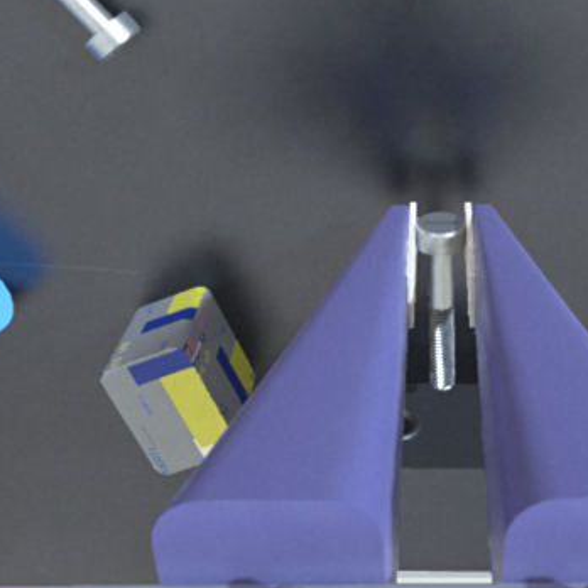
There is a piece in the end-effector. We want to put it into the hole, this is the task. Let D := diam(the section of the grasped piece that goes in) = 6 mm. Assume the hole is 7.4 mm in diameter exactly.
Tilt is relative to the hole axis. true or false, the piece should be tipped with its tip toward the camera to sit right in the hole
true
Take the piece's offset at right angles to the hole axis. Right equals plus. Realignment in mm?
-10.5 mm
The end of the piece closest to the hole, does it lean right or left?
It leans right.
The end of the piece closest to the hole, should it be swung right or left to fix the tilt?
It should be swung left.
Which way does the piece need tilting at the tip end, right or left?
Left
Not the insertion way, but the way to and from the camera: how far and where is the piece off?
7.4 mm too far from the camera
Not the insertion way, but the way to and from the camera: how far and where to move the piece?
7.4 mm closer to the camera
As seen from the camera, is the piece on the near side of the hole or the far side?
far
